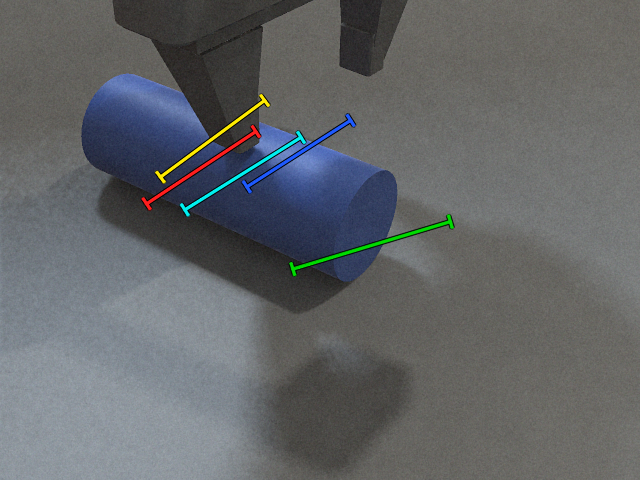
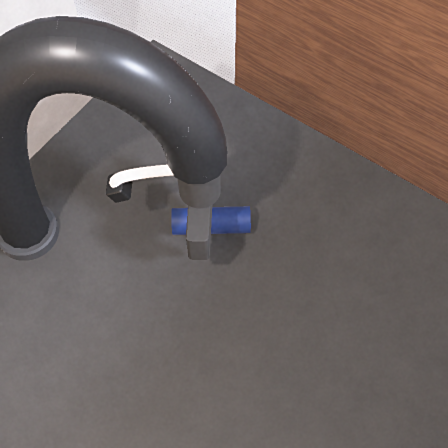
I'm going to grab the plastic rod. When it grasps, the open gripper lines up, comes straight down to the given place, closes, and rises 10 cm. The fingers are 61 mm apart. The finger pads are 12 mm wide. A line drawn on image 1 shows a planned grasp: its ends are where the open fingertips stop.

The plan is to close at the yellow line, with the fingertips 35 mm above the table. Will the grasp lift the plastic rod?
No.
